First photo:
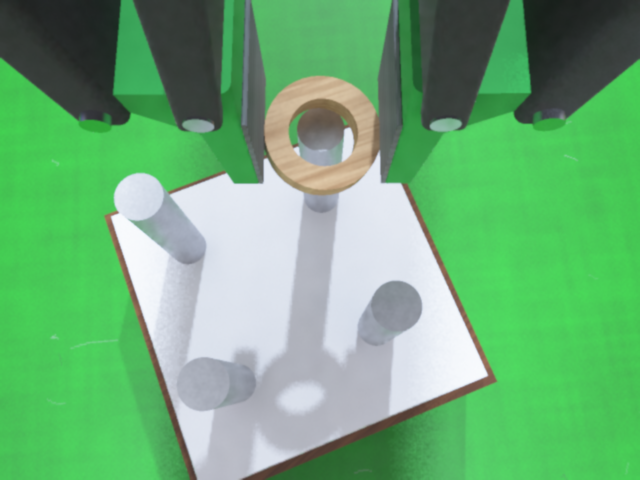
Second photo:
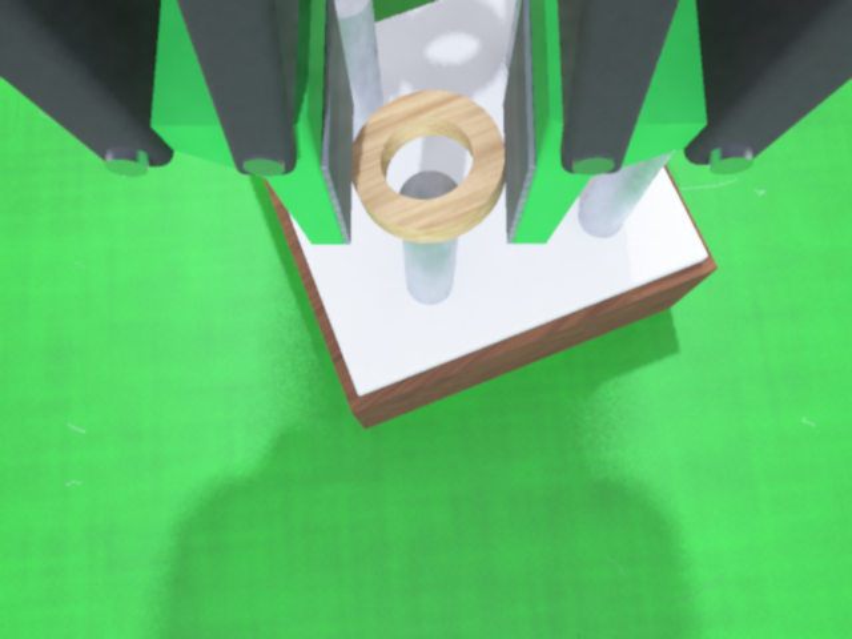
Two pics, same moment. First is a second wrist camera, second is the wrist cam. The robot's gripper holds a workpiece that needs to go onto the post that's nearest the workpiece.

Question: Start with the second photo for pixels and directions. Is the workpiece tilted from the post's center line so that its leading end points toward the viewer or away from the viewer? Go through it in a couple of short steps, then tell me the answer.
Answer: Leading end at (430, 174)
10 mm back along its center line: (422, 142)
If it were straight, that would be at (430, 147)
The difference has a component of 5.2 px away from the viewer
At about 6.14 px/mm, that's 5.2 / 6.14 = 0.8 mm
Its tail end leans asin(0.8 / 10) = 5° that way, so its leading end points toward the viewer
Final answer: toward

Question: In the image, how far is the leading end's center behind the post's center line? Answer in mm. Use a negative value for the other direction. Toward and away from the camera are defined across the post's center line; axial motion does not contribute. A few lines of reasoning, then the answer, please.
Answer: The second photo: leading end at (430, 174), post at (430, 200)
The first photo: leading end at (320, 140), post at (320, 128)
Let g be the gap along the axis, d the offset away from the second photo's camera, and s the offset to the right in the second photo
s ≈ 0.1 mm
In the second photo it looks 4.1 mm out along the axis: 0.37 g + 0.93 d = 4.1
In the first photo it looks -2.5 mm out along the axis: 0.41 g - 0.91 d + 0.01 s = -2.5
Solving: g = 2.0 mm, d = 3.6 mm
Final answer: 3.6

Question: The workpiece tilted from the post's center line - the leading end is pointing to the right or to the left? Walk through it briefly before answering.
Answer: Leading end at (430, 174)
10 mm back along its center line: (422, 142)
If it were straight, that would be at (430, 147)
The difference has a component of 8.7 px to the left
At about 6.65 px/mm, that's 8.7 / 6.65 = 1.3 mm
Its tail end leans asin(1.3 / 10) = 7° that way, so its leading end points to the right
Final answer: right
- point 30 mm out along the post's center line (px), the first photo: (320, 56)
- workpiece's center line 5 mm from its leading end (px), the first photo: (323, 132)
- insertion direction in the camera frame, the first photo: [0.00, 0.23, 0.97]
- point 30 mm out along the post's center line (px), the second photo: (430, 110)
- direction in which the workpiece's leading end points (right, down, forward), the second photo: [0.13, 0.31, 0.94]
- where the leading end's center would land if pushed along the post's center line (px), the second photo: (430, 179)
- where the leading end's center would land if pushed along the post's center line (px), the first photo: (320, 144)
